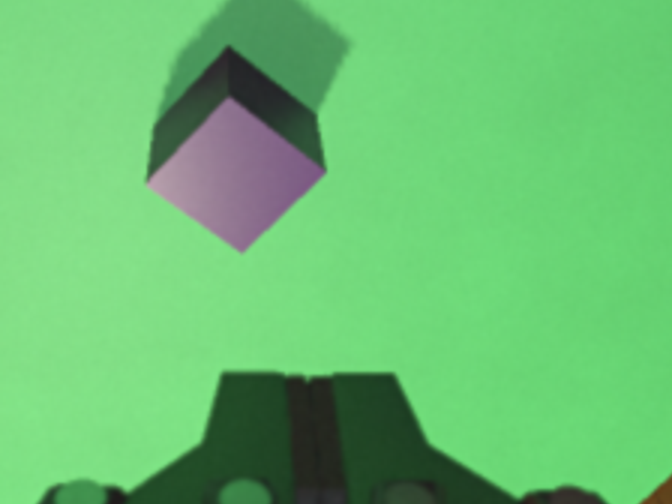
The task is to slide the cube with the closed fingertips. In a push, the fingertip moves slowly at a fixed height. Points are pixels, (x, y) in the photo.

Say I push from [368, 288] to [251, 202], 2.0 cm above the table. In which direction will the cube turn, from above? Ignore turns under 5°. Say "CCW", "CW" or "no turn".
CW
